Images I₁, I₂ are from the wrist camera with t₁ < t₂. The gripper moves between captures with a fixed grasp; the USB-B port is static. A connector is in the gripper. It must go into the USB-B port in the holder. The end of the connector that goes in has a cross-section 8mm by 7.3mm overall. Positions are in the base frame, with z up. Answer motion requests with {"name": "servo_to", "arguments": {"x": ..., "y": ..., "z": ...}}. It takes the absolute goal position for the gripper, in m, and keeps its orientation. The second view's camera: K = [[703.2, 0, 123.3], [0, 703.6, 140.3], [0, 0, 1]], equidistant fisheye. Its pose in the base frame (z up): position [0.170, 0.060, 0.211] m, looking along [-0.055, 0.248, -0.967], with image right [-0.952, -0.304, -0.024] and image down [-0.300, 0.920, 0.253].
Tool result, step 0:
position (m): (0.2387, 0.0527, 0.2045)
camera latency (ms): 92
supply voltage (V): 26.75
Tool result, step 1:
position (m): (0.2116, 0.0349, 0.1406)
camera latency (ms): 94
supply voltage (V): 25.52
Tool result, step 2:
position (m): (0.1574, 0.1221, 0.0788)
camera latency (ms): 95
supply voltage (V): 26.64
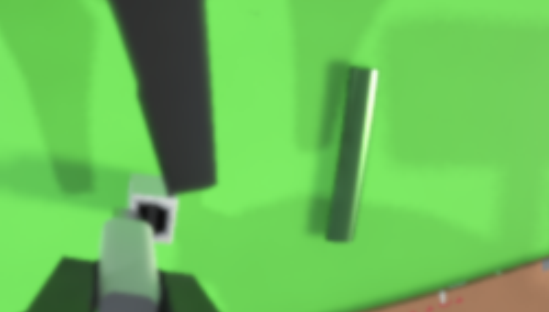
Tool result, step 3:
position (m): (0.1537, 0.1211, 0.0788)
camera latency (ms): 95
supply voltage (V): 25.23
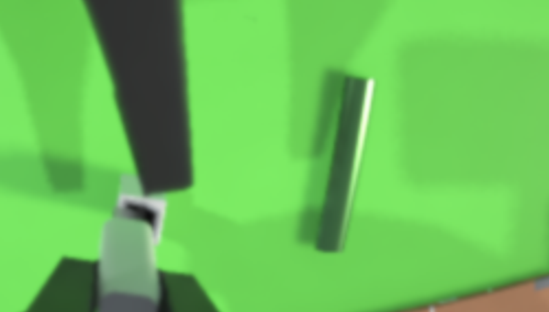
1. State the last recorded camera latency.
95 ms
